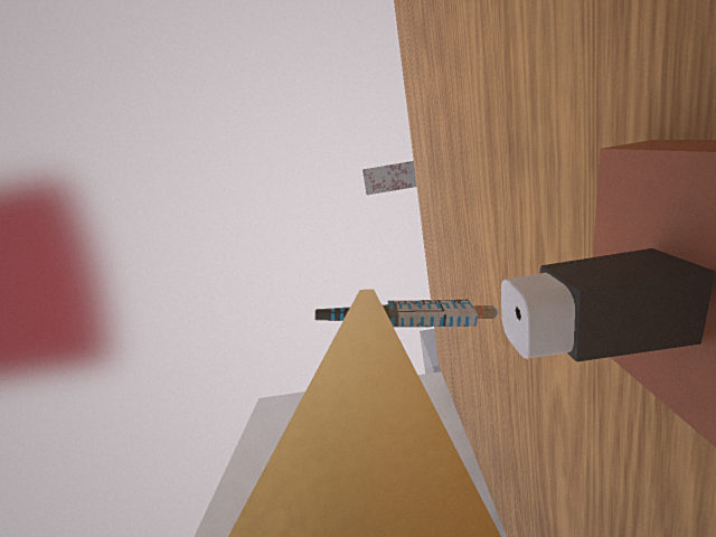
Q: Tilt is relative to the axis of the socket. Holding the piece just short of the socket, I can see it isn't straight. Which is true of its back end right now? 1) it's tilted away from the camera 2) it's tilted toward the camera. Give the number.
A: 2
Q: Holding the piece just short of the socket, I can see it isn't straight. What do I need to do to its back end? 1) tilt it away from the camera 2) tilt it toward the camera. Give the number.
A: 1
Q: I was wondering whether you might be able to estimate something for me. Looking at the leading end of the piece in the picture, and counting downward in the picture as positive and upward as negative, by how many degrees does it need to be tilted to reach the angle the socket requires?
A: -8°
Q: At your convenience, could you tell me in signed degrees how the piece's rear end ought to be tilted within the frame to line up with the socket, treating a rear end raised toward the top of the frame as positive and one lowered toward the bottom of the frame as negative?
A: -8°
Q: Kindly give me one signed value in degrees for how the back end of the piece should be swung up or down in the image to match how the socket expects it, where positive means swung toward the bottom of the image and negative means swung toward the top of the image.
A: +8°
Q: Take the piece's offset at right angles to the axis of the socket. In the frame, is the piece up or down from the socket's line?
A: It's up from the line in the frame.
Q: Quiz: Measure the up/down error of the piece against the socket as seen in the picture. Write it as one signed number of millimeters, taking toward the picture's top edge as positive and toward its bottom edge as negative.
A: +2 mm
